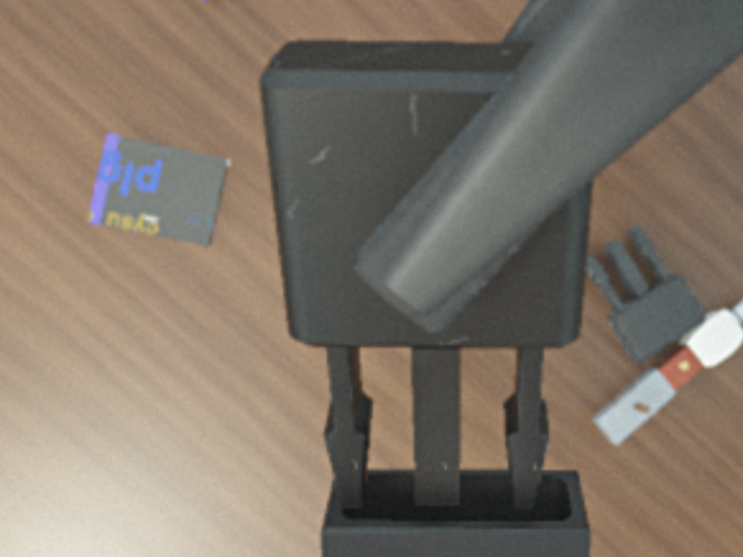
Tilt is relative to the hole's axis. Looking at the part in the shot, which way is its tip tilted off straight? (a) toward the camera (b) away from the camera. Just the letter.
b
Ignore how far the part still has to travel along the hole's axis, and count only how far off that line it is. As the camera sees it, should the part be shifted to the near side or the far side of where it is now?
the near side
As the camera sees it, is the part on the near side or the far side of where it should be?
the far side
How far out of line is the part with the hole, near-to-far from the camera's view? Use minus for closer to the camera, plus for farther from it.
+1 mm
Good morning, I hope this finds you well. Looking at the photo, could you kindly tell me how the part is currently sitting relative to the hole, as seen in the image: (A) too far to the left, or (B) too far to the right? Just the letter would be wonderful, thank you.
A
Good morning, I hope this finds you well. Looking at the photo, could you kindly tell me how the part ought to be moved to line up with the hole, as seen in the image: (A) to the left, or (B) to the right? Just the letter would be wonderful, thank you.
B
